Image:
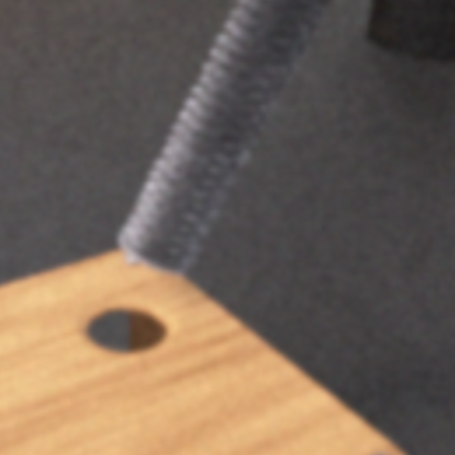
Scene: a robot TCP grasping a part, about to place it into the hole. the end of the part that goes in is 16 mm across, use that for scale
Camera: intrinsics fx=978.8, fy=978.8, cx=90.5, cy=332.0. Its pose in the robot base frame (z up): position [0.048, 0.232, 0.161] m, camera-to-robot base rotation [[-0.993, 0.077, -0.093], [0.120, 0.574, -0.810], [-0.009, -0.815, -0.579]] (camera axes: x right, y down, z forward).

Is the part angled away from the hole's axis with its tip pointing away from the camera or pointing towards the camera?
towards

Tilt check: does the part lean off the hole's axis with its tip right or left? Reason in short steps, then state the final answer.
Tip at (152, 255)
50 mm back along its center line: (272, 22)
If it were straight, that would be at (160, 5)
The difference has a component of 115.7 px right
At about 5.73 px/mm, that's 115.7 / 5.73 = 20.2 mm
Its rear end leans asin(20.2 / 50) = 24° that way, so its tip points left
So: left

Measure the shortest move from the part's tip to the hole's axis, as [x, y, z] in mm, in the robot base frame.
[6.2, 7.6, 0.0]

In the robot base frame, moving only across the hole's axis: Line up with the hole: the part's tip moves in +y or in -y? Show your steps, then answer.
Move right ≈ -4.8 mm, along [-0.98, 0.17, 0.00]
Move away from the camera ≈ -8.5 mm, along [-0.17, -0.98, 0.00]
y: -4.8 × 0.17 + -8.5 × -0.98 = 7.5 mm
So: +y

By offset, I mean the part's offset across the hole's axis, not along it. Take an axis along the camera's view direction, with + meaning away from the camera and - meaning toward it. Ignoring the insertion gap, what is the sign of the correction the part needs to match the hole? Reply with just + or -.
-

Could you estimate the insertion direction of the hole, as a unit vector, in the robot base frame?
[0.00, 0.00, -1.00]
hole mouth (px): (127, 325)
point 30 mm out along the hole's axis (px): (129, 191)
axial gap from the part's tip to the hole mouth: 11.3 mm
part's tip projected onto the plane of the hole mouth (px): (151, 302)
